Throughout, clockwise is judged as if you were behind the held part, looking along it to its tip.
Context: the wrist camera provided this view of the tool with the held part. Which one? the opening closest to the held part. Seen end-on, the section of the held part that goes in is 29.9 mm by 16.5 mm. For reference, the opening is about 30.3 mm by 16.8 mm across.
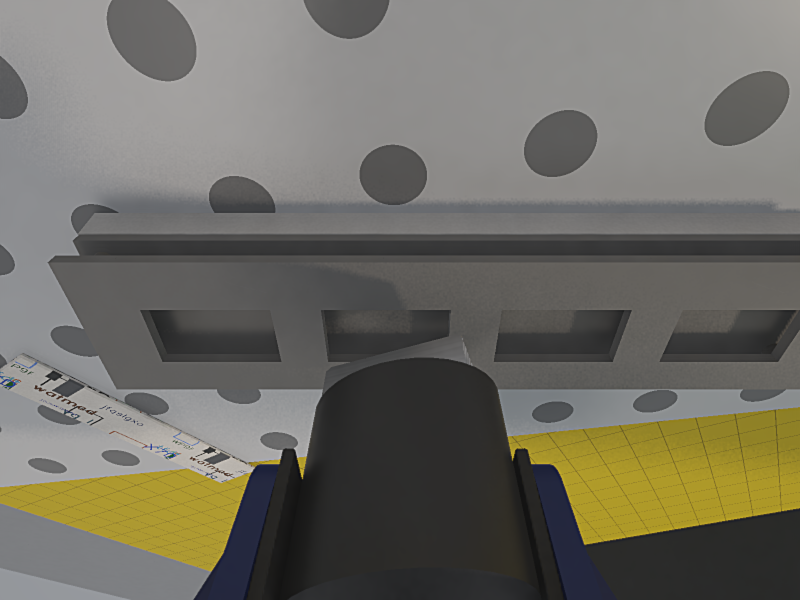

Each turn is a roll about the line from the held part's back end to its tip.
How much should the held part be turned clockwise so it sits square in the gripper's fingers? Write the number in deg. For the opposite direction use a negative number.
+19.6
